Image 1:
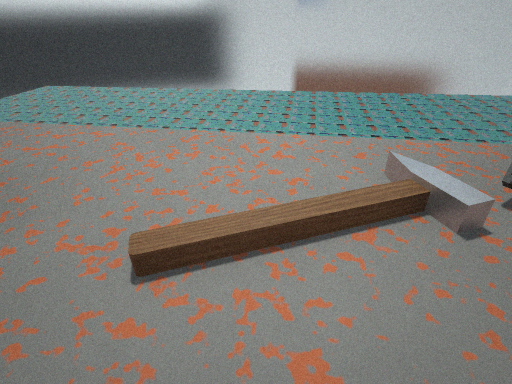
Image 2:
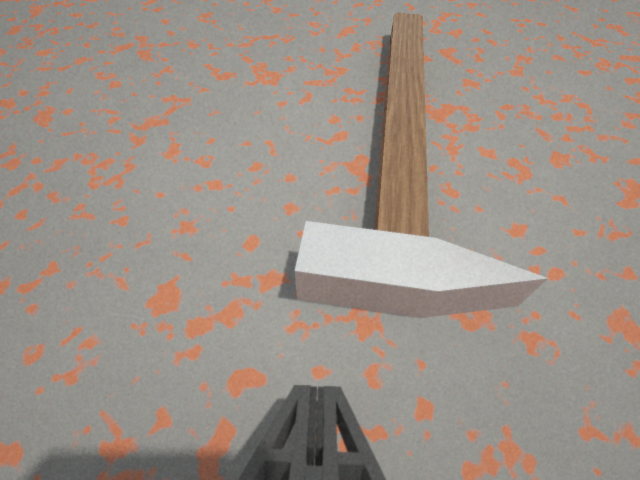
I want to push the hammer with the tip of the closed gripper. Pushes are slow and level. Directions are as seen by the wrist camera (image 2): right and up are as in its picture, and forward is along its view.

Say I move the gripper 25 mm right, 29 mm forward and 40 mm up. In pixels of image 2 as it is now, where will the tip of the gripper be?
(387, 251)

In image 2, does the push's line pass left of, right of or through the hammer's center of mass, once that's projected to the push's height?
Through it

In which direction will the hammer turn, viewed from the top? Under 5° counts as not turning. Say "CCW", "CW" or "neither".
neither
